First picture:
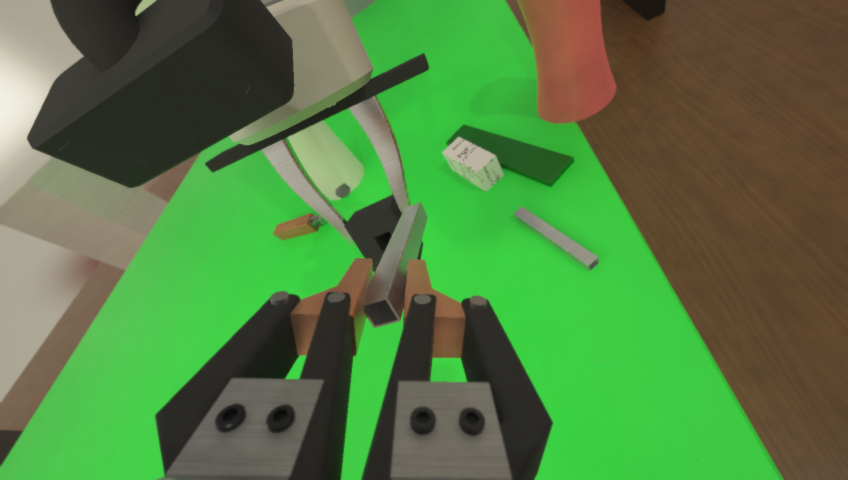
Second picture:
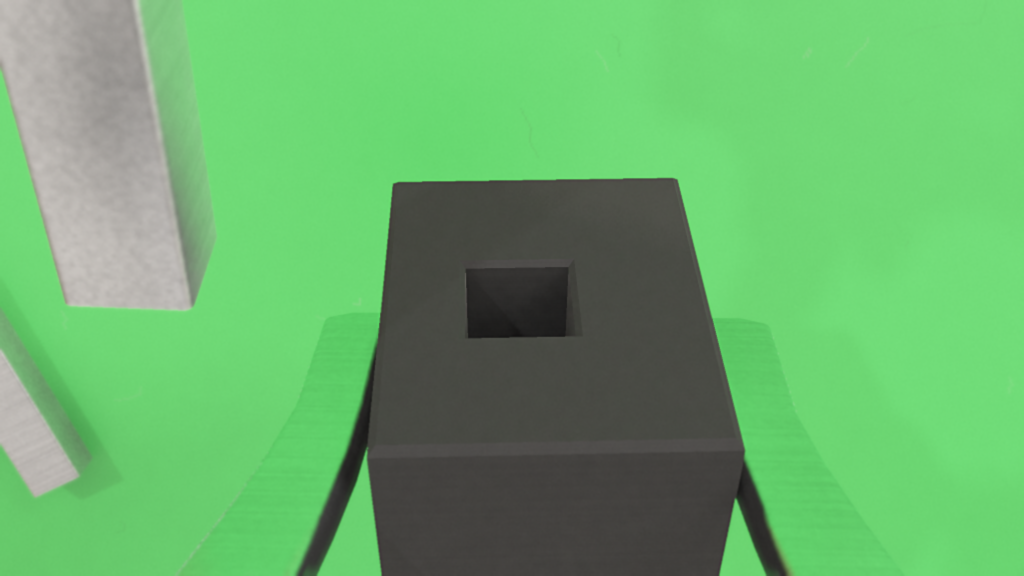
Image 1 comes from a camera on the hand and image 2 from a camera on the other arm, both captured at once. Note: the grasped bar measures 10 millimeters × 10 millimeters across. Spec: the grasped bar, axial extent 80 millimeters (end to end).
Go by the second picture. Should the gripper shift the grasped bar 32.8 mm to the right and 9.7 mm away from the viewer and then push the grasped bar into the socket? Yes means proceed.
No. Swing the grasped bar's tail end 3.0° to the left, pivoting on its tip. Then make that move, and push it straight in.
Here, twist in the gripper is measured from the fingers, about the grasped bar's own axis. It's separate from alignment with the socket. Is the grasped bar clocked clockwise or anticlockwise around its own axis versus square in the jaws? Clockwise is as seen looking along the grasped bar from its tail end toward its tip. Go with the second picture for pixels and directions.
anticlockwise
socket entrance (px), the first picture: (385, 241)
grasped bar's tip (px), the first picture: (416, 213)
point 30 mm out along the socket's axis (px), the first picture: (375, 266)
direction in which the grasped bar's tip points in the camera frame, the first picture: [0.12, -0.47, 0.88]
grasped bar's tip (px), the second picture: (143, 267)
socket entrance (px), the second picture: (518, 296)
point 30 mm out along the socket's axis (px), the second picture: (520, 25)
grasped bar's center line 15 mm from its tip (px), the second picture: (110, 105)
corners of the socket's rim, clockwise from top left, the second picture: (465, 264), (568, 262), (576, 332), (464, 334)
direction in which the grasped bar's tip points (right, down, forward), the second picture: [-0.05, 0.76, 0.64]
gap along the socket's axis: 16.6 mm
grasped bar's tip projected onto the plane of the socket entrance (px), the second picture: (183, 409)
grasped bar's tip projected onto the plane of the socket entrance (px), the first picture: (418, 202)
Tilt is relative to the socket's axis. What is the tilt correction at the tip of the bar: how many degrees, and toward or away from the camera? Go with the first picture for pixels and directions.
2.2° away from the camera
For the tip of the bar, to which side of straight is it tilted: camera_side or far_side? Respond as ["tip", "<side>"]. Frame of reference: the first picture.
["tip", "camera_side"]
